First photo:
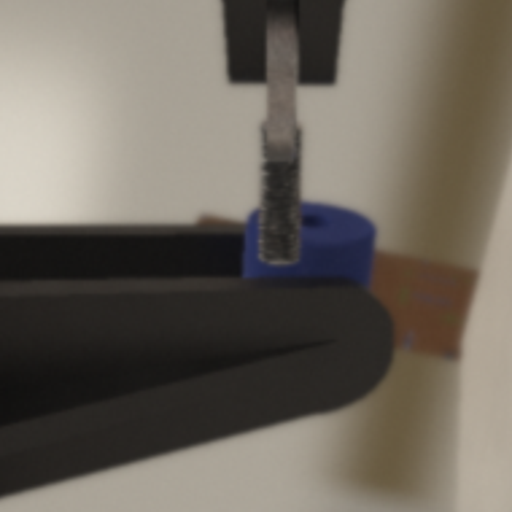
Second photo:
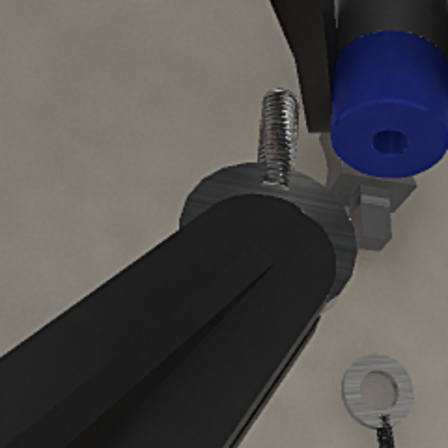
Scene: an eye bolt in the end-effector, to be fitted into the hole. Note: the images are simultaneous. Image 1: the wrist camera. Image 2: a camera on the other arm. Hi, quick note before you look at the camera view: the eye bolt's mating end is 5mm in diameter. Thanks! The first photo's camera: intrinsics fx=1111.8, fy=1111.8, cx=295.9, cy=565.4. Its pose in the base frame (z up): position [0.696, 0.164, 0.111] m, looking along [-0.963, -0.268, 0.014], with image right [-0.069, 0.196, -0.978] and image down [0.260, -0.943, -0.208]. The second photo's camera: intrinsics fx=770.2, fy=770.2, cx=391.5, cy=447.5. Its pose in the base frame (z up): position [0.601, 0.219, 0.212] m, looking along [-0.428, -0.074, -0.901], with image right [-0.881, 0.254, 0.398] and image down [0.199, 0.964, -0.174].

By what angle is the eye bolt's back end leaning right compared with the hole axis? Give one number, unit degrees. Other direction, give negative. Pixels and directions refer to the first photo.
-3
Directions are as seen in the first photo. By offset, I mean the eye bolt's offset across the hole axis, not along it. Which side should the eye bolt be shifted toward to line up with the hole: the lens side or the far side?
the far side
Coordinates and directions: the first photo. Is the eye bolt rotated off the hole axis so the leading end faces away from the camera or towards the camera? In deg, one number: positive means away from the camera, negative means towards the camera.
1
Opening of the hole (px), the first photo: (312, 220)
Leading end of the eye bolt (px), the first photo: (279, 257)
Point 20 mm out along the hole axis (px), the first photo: (327, 54)
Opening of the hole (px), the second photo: (389, 143)
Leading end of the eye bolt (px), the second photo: (281, 101)
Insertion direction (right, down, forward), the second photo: [0.02, -0.96, 0.28]
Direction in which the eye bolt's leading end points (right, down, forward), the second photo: [0.02, -0.94, 0.34]
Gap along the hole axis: 0.5 mm
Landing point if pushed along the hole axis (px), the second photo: (281, 99)
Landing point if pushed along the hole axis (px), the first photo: (278, 261)
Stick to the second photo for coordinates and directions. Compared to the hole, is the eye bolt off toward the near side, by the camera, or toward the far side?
Toward the near side, 7.0 mm.
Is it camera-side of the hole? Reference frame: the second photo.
Yes.
